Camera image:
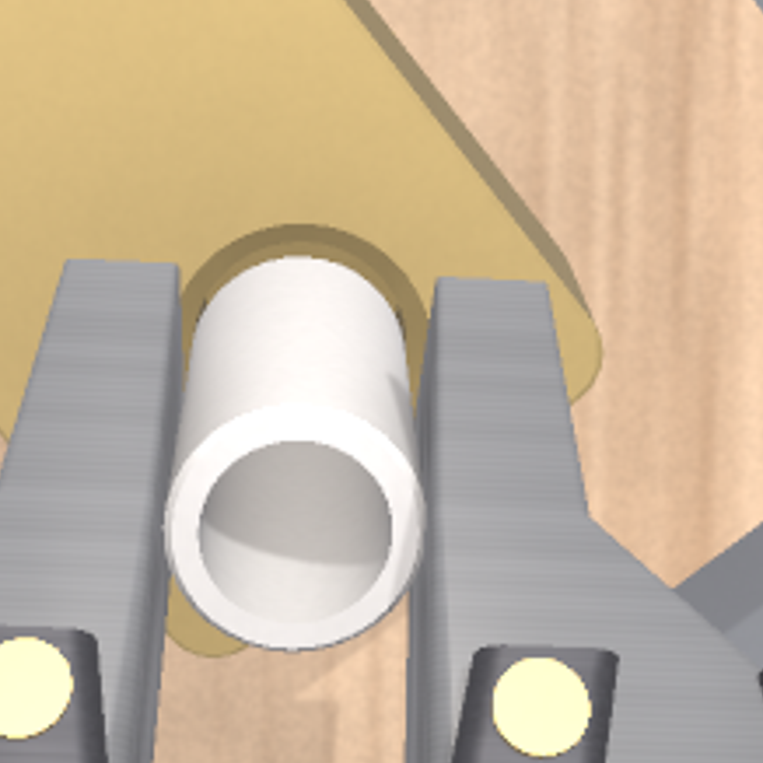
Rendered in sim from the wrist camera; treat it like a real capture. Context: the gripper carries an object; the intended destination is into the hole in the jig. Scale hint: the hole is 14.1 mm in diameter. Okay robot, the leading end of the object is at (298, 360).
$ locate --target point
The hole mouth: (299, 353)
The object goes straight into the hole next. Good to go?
Yes. It's lined up and straight, so guide it straight in.
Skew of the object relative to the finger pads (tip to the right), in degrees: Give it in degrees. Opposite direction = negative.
-1
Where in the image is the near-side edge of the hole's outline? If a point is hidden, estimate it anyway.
(304, 248)
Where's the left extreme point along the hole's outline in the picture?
(191, 349)
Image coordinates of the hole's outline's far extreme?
(295, 456)
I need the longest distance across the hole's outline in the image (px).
216
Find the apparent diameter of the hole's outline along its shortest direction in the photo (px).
207
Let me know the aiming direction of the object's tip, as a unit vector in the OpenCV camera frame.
[-0.07, -0.17, 0.98]
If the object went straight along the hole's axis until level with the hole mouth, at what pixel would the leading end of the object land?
(298, 353)
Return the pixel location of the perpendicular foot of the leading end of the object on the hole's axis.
(299, 359)
